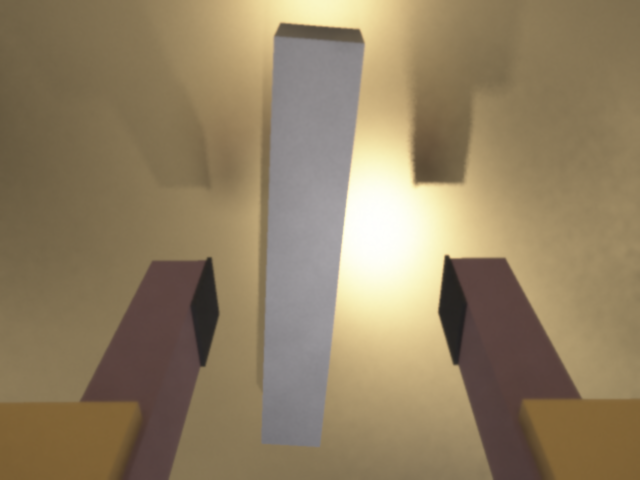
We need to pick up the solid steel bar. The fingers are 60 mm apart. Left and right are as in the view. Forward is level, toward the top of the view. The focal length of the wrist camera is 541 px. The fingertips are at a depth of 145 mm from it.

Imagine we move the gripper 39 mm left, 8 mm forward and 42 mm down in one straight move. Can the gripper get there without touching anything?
No

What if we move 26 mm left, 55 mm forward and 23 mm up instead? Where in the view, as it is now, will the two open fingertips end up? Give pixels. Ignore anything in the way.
[22, 110] and [356, 106]
